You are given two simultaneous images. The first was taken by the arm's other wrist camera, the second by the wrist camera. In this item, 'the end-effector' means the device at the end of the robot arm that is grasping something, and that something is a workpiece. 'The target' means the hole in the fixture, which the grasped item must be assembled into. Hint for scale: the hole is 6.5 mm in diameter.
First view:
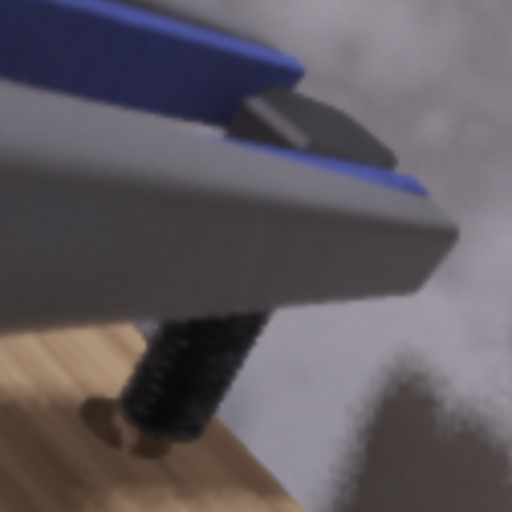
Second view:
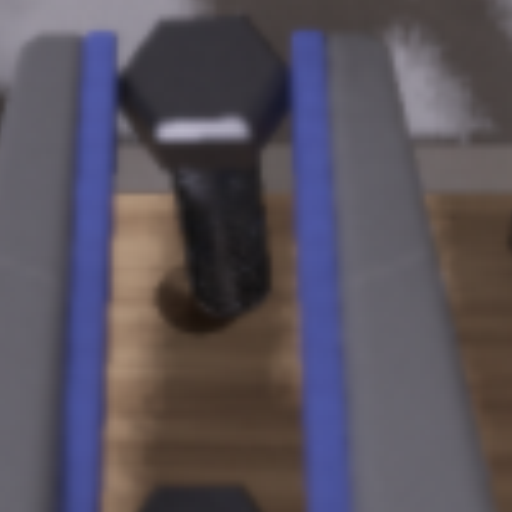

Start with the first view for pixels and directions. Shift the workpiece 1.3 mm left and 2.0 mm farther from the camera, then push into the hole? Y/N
No. Swing the workpiece's tail end 6° right, pivoting on its tip. Then make that move, and slide it straight in.
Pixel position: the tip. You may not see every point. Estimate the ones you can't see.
[158, 418]
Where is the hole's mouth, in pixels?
[126, 427]
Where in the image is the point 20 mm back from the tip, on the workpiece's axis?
[295, 182]
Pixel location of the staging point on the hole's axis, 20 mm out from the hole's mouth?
[288, 212]
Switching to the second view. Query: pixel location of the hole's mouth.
[200, 296]
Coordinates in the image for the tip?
[231, 283]
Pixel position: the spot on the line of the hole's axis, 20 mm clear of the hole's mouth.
[199, 116]
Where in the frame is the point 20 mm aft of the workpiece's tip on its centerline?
[207, 114]
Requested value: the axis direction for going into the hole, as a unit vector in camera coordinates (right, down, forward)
[0.00, 0.68, 0.74]
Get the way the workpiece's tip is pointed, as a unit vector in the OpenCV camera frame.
[0.08, 0.63, 0.78]
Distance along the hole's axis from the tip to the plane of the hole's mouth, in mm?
2.9 mm
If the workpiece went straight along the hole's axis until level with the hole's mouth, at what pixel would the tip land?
[230, 307]
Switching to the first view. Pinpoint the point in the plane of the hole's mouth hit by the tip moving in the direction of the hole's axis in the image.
[135, 449]
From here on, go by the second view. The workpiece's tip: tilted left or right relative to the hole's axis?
Right
